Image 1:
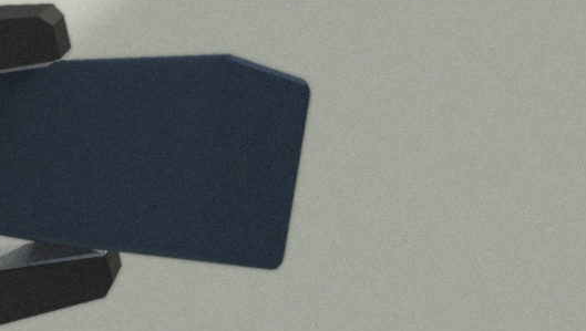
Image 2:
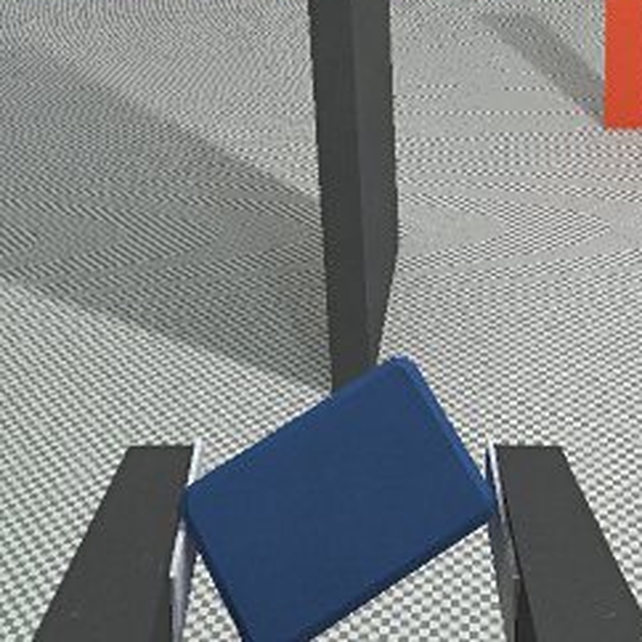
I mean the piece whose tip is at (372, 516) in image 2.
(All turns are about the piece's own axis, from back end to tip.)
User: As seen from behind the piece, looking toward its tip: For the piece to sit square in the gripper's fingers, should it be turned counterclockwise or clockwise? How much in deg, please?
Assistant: Clockwise, 31 degrees

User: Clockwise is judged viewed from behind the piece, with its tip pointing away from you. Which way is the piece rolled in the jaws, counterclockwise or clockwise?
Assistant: Counterclockwise

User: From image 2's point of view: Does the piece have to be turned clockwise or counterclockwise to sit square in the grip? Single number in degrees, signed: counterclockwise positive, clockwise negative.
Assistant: -31
